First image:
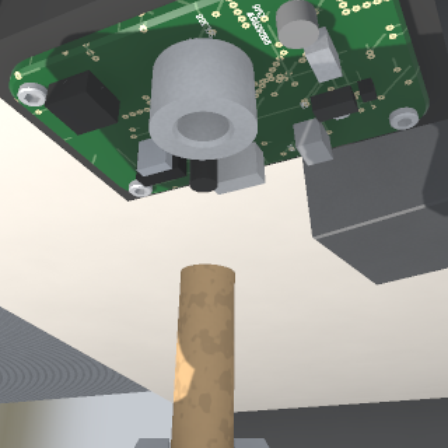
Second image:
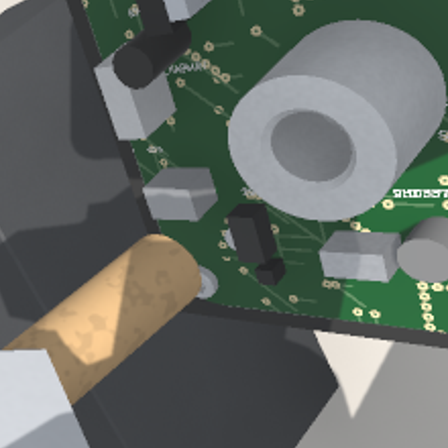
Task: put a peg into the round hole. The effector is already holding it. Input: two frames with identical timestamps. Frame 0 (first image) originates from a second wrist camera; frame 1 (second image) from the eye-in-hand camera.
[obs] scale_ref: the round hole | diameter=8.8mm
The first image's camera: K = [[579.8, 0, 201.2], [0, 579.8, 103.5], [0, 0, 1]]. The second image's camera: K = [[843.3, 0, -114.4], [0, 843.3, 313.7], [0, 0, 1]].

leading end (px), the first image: (207, 272)
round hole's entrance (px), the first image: (203, 130)
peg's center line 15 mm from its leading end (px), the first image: (204, 386)
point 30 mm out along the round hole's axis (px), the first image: (203, 311)
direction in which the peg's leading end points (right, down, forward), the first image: [0.04, -0.84, 0.55]
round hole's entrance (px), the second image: (306, 151)
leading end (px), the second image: (166, 268)
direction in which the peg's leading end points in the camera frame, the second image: [0.75, -0.53, 0.40]
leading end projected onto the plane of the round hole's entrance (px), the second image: (280, 146)
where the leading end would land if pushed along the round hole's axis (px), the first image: (206, 139)
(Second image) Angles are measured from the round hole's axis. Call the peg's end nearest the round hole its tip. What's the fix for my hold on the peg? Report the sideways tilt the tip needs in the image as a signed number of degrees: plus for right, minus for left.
-5.5°
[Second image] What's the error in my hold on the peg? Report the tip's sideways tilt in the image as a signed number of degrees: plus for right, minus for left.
5.5°
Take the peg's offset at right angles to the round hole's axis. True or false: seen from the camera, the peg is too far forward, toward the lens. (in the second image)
False
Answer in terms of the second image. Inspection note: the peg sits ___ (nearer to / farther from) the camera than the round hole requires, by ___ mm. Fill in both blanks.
Farther from, 2 mm
